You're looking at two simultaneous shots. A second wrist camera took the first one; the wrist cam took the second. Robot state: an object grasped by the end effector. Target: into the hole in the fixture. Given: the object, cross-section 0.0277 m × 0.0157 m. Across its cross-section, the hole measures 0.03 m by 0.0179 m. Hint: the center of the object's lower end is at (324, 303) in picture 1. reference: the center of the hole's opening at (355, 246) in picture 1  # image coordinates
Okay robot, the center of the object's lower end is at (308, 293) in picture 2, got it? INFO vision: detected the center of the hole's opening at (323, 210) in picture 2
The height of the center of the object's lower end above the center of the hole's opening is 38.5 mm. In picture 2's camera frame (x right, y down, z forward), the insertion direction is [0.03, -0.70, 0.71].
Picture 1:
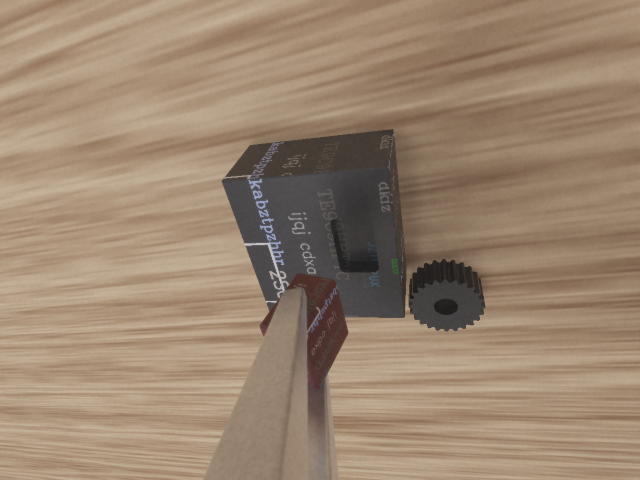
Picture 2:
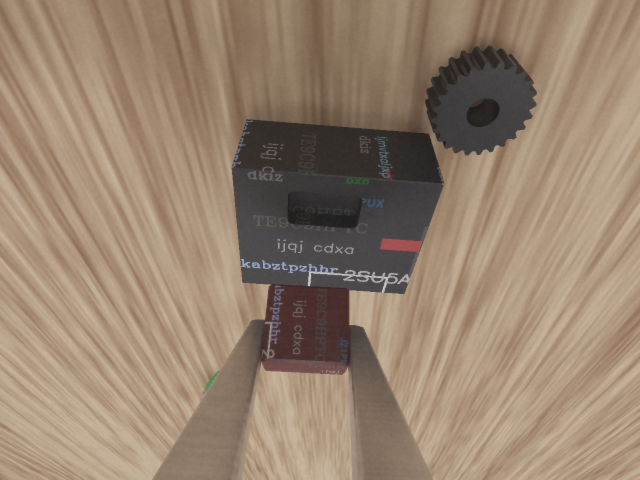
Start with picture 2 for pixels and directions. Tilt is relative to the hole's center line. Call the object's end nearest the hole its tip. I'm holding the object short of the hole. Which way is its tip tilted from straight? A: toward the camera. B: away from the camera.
A

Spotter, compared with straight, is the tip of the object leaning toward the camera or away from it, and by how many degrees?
Toward the camera, 15°
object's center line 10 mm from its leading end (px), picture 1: (311, 323)

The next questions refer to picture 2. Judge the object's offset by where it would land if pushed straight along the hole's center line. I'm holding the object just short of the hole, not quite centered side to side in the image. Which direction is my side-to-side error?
Leftward.
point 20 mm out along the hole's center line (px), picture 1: (349, 277)
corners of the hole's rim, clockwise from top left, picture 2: (288, 190), (363, 196), (357, 228), (287, 223)
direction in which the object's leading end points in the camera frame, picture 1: [0.44, -0.58, 0.68]
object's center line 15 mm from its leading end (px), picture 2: (306, 335)
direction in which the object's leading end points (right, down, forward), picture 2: [0.04, -0.86, 0.51]

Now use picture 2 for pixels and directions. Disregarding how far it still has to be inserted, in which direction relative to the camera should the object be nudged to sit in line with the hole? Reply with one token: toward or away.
toward
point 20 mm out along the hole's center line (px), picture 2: (322, 245)
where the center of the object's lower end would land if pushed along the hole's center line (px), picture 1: (340, 239)
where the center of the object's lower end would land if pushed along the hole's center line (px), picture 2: (313, 220)
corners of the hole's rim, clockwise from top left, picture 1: (329, 219), (371, 216), (379, 272), (340, 272)
